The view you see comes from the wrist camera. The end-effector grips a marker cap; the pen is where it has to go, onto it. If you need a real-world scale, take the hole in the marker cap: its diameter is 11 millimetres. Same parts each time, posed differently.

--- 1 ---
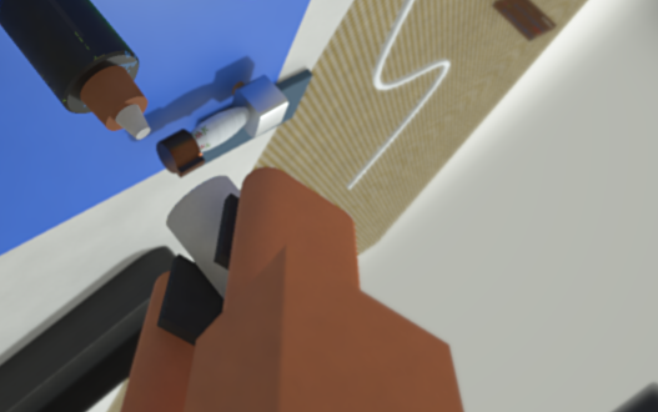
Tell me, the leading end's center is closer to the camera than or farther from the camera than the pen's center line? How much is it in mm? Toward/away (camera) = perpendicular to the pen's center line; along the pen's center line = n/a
0.0 mm
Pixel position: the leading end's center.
(197, 200)

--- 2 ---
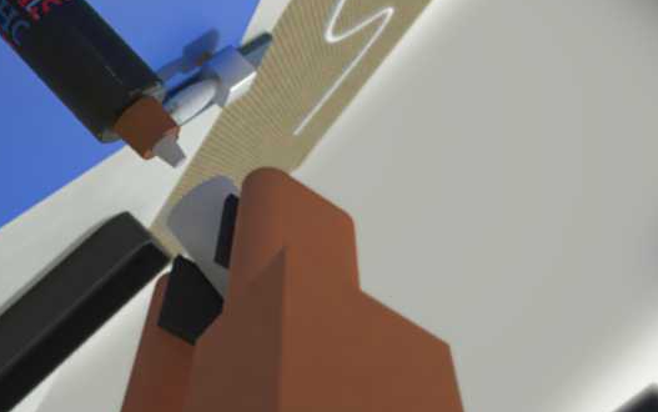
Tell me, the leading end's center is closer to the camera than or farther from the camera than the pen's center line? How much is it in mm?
Closer, 4.7 mm
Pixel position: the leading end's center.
(197, 200)

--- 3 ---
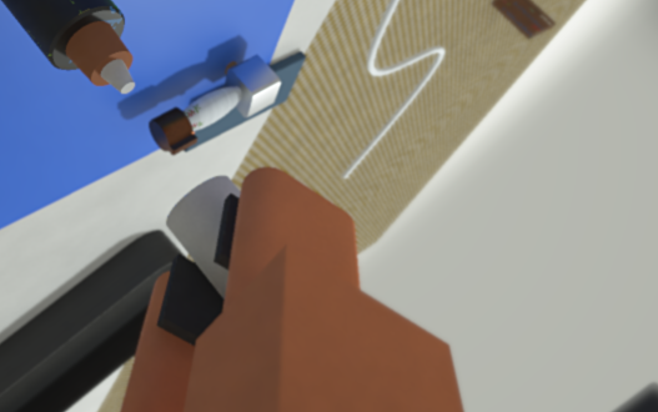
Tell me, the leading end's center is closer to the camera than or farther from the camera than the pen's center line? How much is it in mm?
Farther, 1.4 mm
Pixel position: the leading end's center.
(197, 200)

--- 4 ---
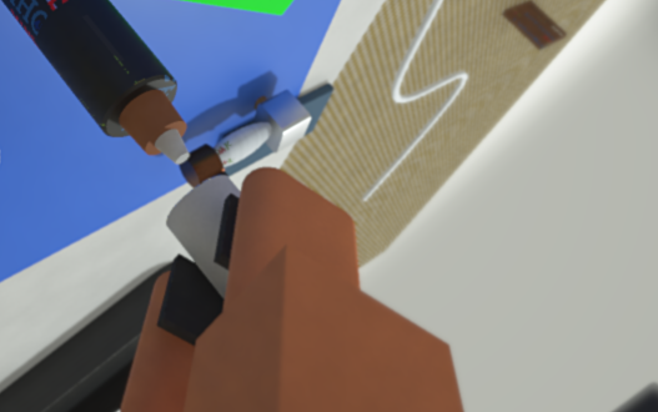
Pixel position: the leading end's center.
(197, 200)

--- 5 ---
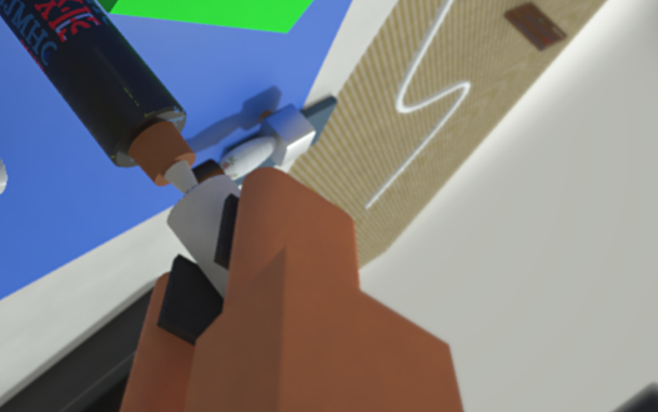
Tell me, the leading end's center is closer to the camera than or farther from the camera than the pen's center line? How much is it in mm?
Closer, 2.4 mm
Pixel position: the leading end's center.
(198, 199)

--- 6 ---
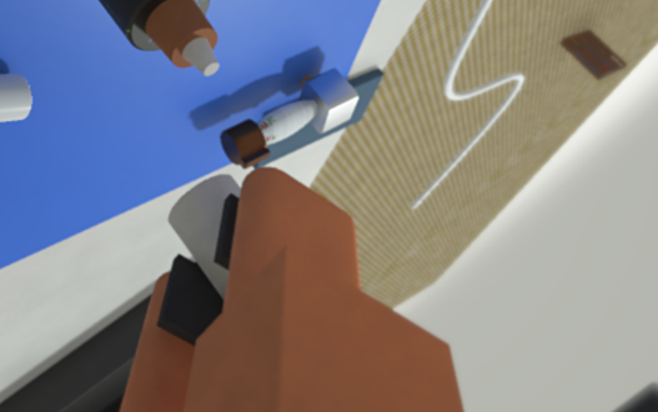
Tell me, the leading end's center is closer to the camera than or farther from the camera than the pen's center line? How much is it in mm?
Farther, 16.4 mm
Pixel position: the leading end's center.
(200, 198)

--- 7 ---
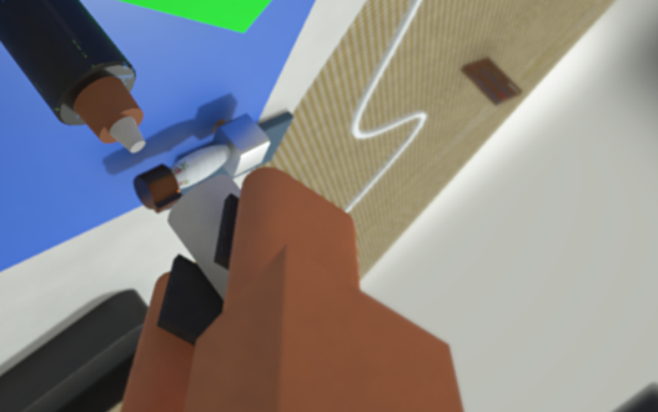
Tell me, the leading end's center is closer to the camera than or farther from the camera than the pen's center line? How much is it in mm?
Farther, 5.0 mm
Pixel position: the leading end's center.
(199, 199)

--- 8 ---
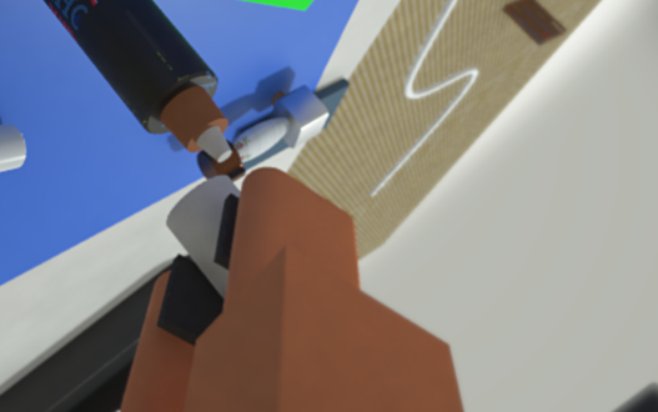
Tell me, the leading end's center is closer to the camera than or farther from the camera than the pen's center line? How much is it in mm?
Farther, 0.9 mm
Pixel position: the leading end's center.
(197, 200)
